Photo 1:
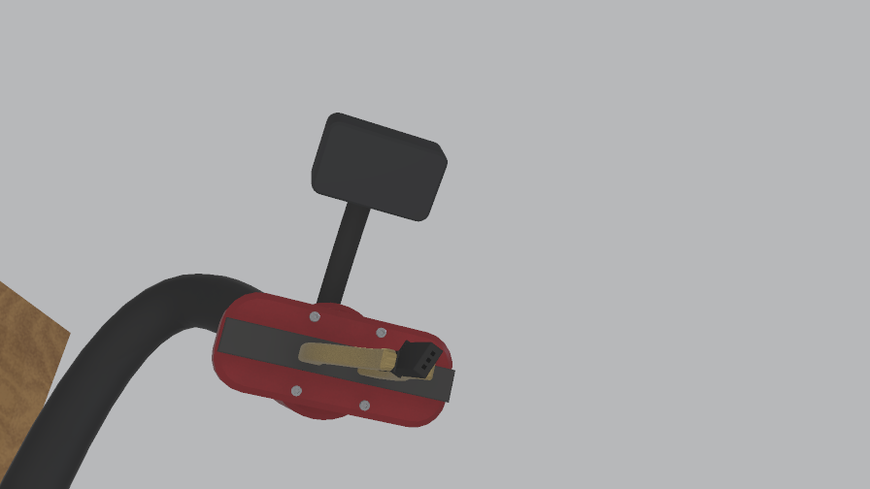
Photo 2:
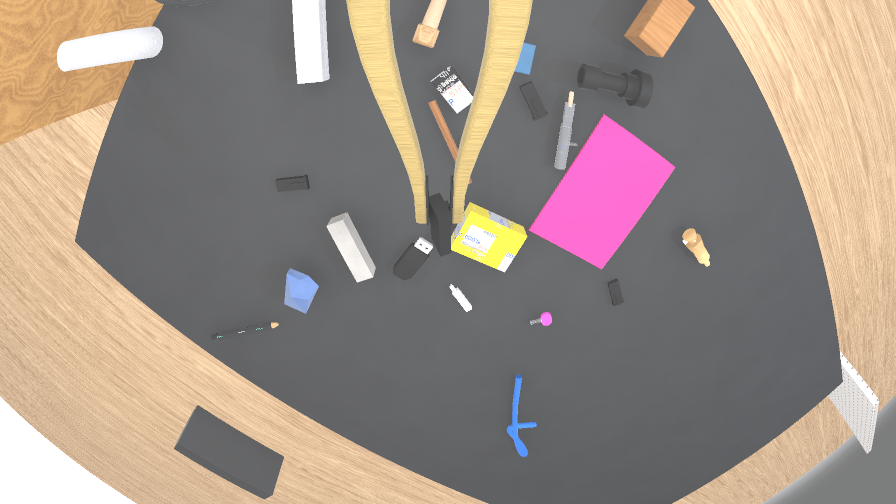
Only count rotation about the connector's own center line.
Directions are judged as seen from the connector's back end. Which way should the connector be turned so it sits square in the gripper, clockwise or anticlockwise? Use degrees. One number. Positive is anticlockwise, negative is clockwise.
-22
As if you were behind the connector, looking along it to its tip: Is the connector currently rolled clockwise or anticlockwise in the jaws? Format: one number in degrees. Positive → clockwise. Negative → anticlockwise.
-22
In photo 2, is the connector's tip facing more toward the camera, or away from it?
Away
